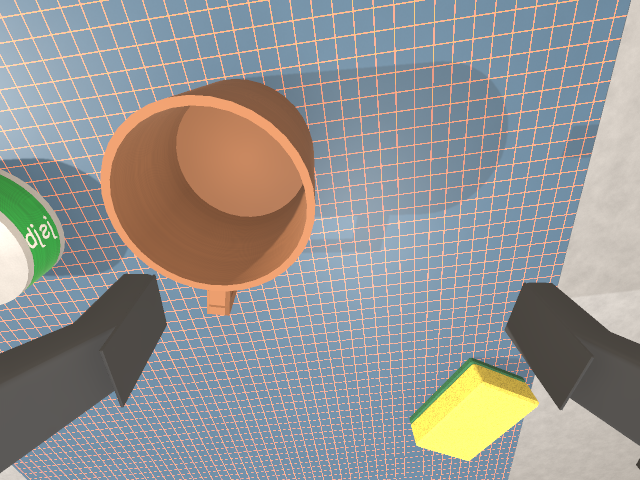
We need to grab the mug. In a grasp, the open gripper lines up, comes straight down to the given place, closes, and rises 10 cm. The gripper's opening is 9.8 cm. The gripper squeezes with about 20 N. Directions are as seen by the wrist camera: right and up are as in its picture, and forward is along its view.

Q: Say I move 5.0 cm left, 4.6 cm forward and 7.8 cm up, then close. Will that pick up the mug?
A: No

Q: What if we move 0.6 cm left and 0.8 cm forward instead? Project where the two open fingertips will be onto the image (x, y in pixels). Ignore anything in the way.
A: (155, 295) and (479, 302)

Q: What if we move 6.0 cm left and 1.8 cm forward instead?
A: (2, 290) and (305, 296)
